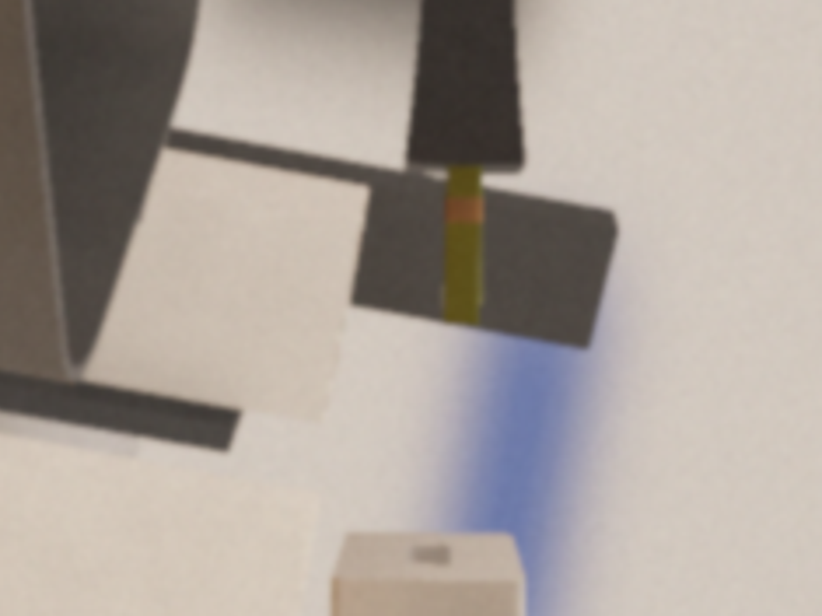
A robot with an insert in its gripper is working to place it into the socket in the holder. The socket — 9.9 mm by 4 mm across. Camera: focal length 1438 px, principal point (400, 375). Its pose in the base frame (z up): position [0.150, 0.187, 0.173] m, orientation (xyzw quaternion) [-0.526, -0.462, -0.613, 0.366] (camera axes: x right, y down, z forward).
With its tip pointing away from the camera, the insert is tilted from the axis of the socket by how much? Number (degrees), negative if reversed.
0

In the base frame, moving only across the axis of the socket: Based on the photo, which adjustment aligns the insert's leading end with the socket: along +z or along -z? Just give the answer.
-z

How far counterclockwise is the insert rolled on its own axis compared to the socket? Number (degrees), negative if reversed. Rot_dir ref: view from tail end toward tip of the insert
0

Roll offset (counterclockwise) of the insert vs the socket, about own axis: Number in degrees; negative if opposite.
0

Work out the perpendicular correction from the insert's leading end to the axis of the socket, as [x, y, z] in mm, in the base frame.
[0.8, 1.2, -2.6]

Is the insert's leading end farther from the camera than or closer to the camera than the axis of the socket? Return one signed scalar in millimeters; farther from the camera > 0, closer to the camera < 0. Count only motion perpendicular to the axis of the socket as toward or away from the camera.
-1.2

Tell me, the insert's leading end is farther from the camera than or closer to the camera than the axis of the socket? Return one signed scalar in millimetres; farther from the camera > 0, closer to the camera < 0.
-1.2

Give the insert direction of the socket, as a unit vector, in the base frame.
[0.96, -0.24, 0.17]

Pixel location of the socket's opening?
(428, 554)

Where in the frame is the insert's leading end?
(460, 323)

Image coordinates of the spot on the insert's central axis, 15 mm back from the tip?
(463, 163)

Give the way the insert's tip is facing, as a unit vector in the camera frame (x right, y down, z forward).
[-0.02, 1.00, 0.07]

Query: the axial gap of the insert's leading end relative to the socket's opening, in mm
22.3

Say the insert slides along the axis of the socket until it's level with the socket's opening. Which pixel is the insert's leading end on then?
(456, 557)

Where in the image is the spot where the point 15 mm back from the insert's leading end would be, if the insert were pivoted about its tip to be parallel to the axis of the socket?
(463, 163)
